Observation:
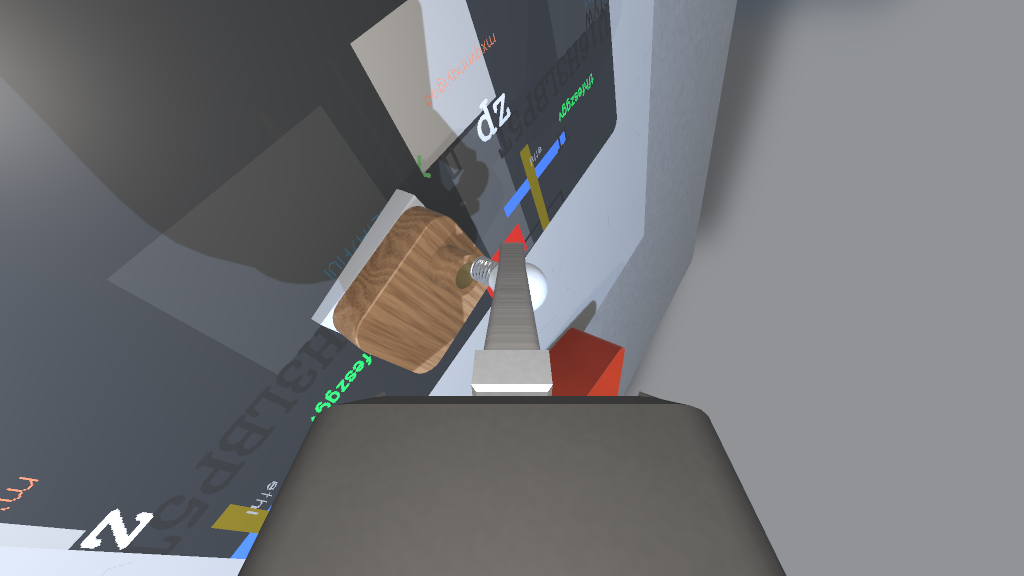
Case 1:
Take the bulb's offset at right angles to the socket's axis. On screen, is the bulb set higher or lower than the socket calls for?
higher
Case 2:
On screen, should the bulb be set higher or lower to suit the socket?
lower
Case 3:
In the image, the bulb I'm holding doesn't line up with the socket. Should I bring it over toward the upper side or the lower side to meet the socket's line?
lower
